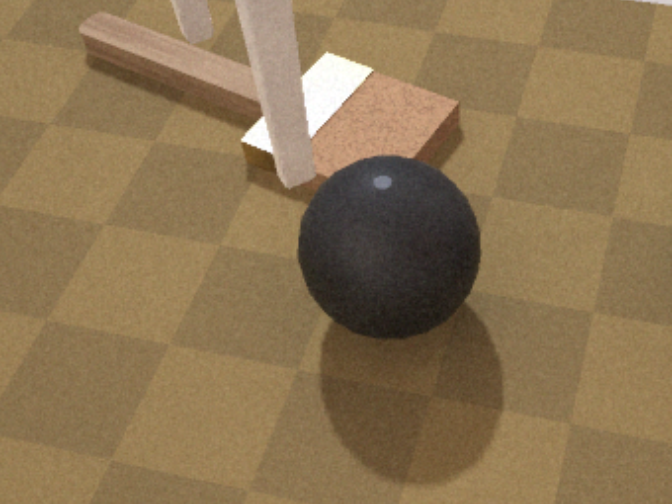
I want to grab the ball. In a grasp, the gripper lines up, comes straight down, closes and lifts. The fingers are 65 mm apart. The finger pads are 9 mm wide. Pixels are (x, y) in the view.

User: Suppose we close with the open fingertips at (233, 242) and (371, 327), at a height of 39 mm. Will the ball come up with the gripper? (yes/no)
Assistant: no
